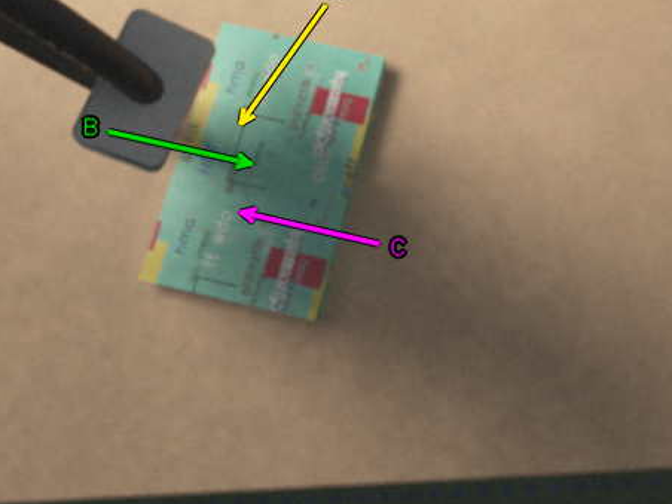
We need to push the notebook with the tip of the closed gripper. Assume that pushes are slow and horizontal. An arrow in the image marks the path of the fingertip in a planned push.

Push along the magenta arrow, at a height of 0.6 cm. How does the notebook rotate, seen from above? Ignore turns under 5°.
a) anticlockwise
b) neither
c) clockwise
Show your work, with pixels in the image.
The push goes from [377, 243] to [241, 212].
In the image, it goes mostly left.
The center of mass is at [269, 166].
The push's line passes below the center of mass.
Pushing left, below the center of mass, turns it clockwise.
Answer: c
